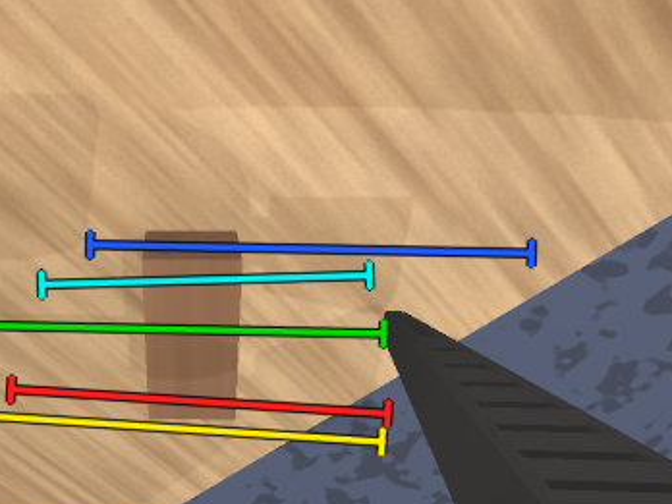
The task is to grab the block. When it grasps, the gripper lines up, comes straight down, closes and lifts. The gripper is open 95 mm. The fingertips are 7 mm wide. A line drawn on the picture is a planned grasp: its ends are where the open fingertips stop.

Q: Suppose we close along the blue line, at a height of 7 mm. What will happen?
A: It slips out as the fingers close.
